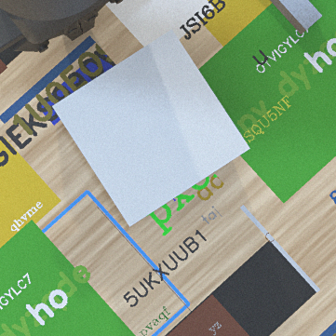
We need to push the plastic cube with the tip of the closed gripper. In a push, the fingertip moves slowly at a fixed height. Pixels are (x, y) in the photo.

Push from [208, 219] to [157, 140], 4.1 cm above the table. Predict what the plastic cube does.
It slides along with almost no turn.
